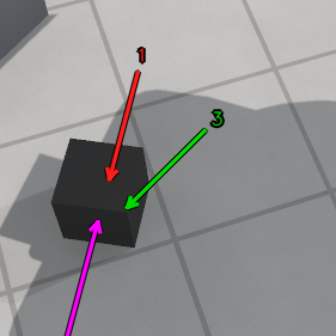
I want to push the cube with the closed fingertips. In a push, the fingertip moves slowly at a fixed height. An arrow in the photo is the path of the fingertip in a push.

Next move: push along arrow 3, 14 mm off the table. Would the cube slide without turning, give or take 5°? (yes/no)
no
